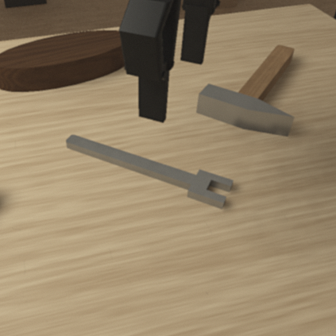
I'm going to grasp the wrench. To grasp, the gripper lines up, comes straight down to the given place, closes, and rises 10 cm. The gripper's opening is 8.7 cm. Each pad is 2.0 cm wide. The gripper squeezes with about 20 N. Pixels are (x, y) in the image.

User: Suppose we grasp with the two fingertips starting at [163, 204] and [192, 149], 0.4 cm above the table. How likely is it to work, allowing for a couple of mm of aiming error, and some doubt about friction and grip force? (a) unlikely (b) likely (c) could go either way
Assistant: b
